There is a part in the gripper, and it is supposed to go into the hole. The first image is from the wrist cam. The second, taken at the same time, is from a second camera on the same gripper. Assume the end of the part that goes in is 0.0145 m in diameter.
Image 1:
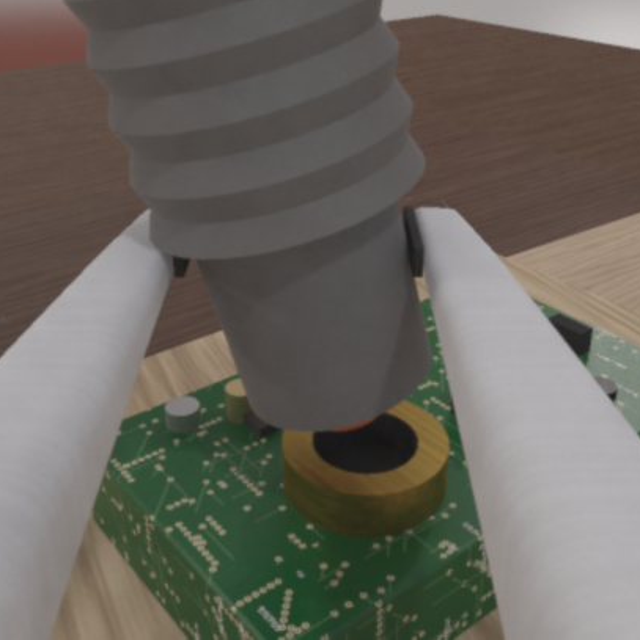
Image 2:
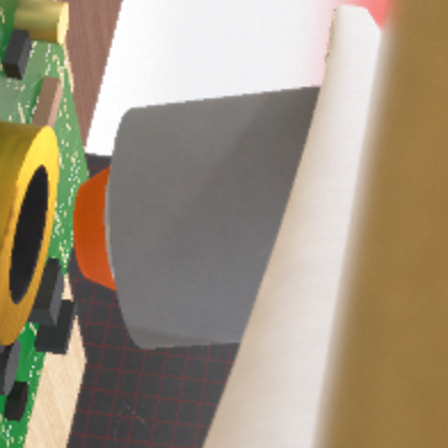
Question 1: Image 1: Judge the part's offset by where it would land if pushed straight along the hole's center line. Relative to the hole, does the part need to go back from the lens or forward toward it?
Back from the lens, 1.8 mm.
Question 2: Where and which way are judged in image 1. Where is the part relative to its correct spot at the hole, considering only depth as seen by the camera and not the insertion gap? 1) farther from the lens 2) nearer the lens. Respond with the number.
2
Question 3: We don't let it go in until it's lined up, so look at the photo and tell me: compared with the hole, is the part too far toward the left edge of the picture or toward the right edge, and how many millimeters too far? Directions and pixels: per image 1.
Toward the left edge, 2.4 mm
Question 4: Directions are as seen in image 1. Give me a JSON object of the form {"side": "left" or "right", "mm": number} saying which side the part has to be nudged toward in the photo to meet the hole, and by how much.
{"side": "right", "mm": 2.4}
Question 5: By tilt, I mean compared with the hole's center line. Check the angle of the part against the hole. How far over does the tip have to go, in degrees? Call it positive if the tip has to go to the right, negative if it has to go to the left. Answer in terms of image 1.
-14°
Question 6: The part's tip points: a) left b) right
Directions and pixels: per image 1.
b
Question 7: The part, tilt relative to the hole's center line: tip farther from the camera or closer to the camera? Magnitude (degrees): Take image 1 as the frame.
Farther, 1 deg
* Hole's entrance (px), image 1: (365, 439)
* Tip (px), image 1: (349, 407)
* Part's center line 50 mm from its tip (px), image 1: (252, 78)
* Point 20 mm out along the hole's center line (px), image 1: (367, 321)
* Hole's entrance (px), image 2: (30, 233)
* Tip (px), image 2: (87, 229)
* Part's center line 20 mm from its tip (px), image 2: (261, 214)
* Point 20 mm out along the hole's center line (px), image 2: (201, 255)
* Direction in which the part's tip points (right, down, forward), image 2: [-0.99, 0.10, 0.06]
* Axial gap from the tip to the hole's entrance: 6.9 mm
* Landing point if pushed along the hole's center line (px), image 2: (27, 222)
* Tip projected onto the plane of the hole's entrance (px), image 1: (348, 446)
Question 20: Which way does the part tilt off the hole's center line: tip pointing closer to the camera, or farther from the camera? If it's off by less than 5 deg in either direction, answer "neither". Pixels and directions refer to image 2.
Farther
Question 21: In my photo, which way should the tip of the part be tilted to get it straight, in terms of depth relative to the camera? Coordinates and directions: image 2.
Toward the camera
